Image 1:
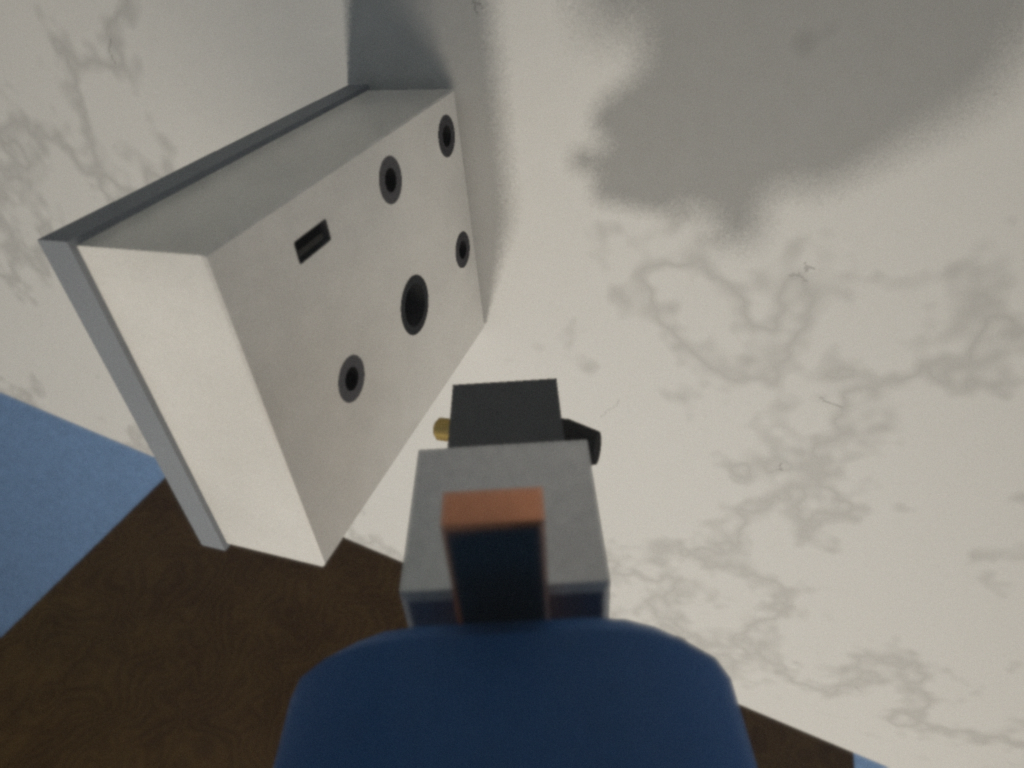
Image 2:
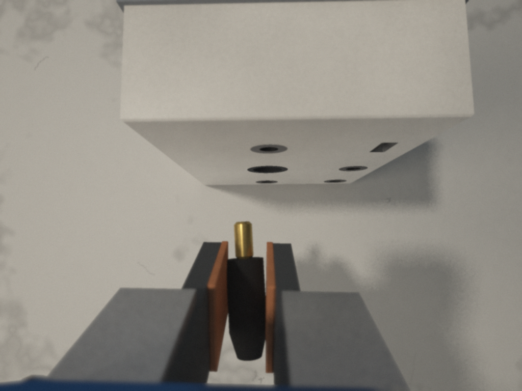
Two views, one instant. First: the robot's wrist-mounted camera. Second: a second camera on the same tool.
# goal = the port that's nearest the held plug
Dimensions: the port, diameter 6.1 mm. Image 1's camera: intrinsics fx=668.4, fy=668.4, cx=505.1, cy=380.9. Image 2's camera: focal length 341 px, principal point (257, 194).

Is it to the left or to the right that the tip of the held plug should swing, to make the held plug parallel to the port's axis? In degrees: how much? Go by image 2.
3° right
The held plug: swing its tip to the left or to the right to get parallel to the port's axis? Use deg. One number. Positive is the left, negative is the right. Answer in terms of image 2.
-3
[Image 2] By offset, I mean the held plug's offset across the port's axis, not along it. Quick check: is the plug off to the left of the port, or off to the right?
It's off to the left.
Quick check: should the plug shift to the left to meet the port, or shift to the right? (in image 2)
It should shift to the right.
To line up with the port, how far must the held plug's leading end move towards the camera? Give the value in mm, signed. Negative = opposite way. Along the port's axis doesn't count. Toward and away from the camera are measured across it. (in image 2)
-4
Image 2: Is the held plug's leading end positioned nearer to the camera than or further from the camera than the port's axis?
nearer
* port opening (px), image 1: (351, 378)
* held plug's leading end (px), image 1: (436, 428)
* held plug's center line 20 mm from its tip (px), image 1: (516, 438)
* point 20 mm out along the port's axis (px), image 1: (425, 389)
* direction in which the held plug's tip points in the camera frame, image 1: [-0.94, -0.08, 0.34]
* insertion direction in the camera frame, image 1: [-0.94, -0.12, 0.31]
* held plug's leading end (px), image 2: (242, 221)
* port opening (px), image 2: (268, 149)
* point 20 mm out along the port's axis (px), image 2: (269, 211)
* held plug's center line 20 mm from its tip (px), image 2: (246, 289)
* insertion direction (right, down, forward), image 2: [-0.01, -0.99, 0.11]
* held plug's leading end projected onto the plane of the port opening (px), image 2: (242, 146)
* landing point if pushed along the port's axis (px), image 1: (351, 415)
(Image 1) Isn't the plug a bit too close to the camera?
No
